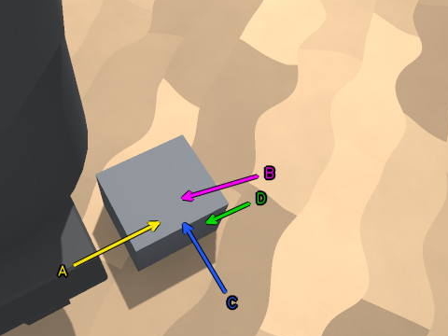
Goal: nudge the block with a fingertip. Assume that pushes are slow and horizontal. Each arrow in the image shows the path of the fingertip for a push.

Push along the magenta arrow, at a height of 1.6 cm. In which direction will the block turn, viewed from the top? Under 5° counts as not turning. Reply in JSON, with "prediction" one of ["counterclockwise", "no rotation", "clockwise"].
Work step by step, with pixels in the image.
The push goes from (256, 176) to (183, 197).
In the image, it goes mostly left.
The center of mass is at (160, 204).
The push's line passes through the center of mass.
Pushing left, through the center of mass, slides it with almost no turn.
Answer: {"prediction": "no rotation"}
